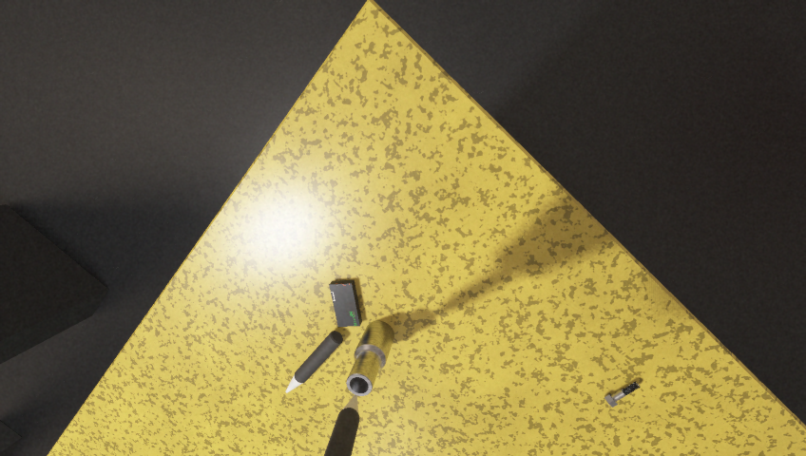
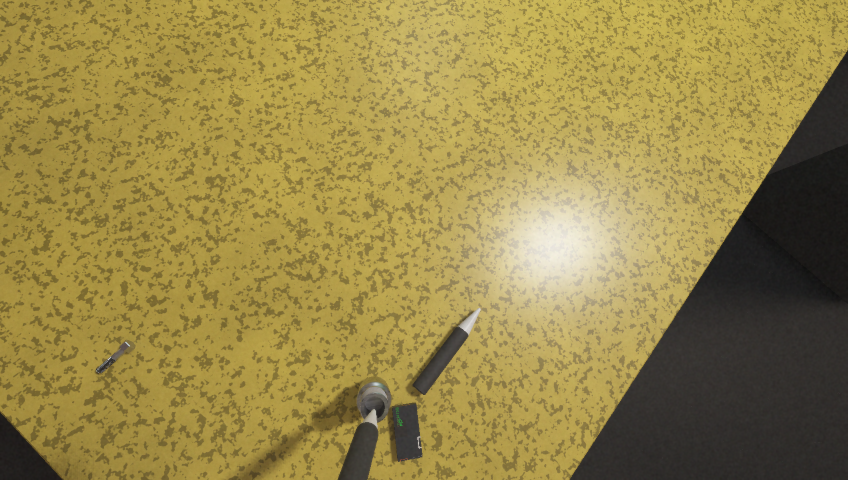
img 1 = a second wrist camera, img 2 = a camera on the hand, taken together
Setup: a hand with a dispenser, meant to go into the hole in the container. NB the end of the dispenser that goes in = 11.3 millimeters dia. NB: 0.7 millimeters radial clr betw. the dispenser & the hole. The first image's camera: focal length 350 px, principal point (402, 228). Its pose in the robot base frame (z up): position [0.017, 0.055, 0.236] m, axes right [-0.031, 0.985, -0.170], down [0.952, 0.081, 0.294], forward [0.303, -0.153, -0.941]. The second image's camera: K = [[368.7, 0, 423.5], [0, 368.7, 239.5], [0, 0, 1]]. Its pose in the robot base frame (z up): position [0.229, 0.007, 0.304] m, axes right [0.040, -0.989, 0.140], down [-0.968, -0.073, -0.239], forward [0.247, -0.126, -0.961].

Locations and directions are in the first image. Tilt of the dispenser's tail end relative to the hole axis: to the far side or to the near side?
near side
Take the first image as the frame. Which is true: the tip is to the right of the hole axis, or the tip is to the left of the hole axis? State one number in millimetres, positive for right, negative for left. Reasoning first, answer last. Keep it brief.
Tip at (355, 396), hole at (359, 385)
Gap along the axis ≈ 9.6 mm
Pushed straight in, it lands at (359, 385)
Its miss has a component of 0.7 px right
Scale that way ≈ 1.55 px/mm
Offset = 0.7 / 1.55 = 0.5 mm
=> 0.5
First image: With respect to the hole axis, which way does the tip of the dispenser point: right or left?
left
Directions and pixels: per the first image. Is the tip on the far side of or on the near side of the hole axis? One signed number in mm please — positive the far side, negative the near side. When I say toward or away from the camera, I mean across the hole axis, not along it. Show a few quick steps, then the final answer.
Tip at (355, 396), hole at (359, 385)
Gap along the axis ≈ 9.6 mm
Pushed straight in, it lands at (359, 385)
Its miss has a component of 0.2 px to the near side
Scale that way ≈ 1.22 px/mm
Offset = 0.2 / 1.22 = 0.2 mm
=> -0.2
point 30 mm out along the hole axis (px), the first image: (343, 423)
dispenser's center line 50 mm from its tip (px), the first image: (339, 449)
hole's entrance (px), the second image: (374, 407)
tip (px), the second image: (373, 411)
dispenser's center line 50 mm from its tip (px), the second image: (357, 465)
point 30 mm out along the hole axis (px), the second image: (375, 418)
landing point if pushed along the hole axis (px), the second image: (373, 407)
